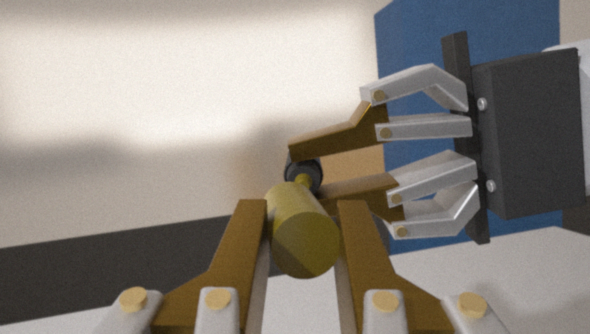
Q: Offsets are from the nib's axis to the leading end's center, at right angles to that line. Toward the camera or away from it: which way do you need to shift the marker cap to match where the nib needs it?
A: Toward
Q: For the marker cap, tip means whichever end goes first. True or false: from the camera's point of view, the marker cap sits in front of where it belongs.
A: False
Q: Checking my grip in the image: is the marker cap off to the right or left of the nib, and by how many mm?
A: Left, 5.0 mm
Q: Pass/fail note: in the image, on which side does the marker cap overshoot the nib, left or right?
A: Left
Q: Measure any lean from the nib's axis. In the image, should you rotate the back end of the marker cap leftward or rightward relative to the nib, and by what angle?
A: Leftward, 10.5°
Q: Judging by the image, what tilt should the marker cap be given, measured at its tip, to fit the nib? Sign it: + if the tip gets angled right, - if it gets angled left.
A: 10.5°
